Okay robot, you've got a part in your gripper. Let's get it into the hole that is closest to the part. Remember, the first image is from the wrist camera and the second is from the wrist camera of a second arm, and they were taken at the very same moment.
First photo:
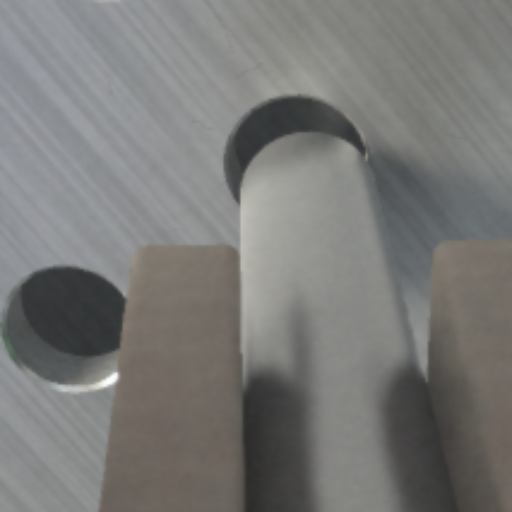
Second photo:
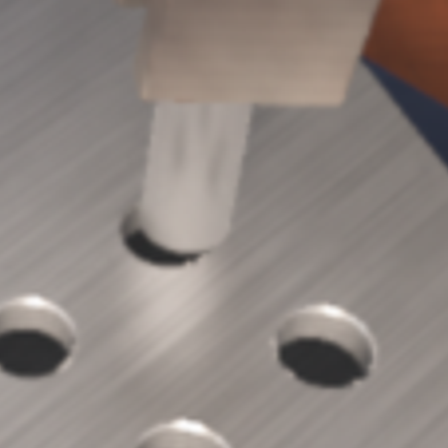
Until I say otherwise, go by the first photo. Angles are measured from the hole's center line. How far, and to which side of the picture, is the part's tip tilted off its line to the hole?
5.4° to the left

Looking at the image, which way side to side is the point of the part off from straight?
Left

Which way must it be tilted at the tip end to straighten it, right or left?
right

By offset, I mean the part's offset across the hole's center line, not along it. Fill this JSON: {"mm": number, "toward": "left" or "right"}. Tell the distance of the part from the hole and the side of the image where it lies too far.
{"mm": 1.4, "toward": "right"}

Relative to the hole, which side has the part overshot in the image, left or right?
Right

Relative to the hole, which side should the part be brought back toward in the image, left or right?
Left

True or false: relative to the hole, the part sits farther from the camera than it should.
True
